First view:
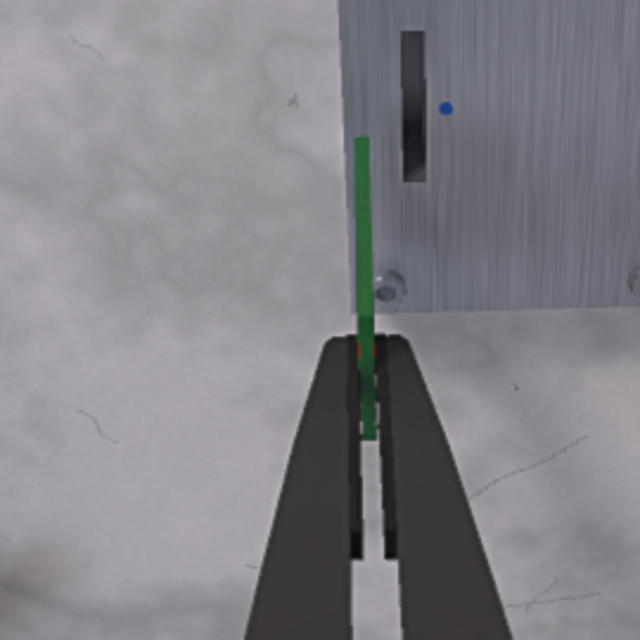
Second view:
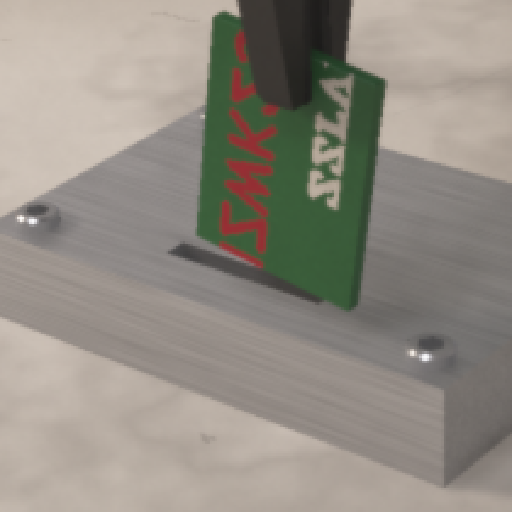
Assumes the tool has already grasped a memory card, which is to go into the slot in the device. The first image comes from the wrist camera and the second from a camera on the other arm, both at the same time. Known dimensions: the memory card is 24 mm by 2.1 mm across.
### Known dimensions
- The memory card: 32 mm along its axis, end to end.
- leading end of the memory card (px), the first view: [363, 199]
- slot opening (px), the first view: [413, 108]
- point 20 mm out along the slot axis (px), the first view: [422, 189]
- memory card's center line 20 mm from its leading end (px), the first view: [366, 306]
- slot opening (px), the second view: [248, 272]
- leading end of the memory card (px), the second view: [275, 270]
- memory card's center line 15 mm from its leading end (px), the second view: [285, 169]
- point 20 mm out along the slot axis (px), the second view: [242, 135]
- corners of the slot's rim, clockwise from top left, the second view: [166, 252], [183, 242], [335, 293], [318, 304]
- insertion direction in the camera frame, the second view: [0.08, 0.88, 0.47]
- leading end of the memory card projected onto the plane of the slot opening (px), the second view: [277, 318]
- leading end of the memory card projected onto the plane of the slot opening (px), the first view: [362, 171]
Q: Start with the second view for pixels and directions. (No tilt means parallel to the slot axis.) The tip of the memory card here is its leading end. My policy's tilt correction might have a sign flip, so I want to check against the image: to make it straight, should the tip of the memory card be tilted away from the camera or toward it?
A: The tip should be tilted toward the camera.
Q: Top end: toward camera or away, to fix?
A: away
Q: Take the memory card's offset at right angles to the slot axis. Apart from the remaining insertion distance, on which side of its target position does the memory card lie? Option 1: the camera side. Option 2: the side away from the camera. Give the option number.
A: 1
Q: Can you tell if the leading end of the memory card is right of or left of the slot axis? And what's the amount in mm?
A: 3.4 mm right
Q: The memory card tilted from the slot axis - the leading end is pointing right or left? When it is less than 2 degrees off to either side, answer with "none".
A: left
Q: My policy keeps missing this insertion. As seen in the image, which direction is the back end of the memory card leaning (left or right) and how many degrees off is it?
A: Right, 6 degrees
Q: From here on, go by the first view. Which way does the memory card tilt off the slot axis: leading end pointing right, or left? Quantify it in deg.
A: 1 degree right
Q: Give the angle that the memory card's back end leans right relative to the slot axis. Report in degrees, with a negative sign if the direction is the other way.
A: -1
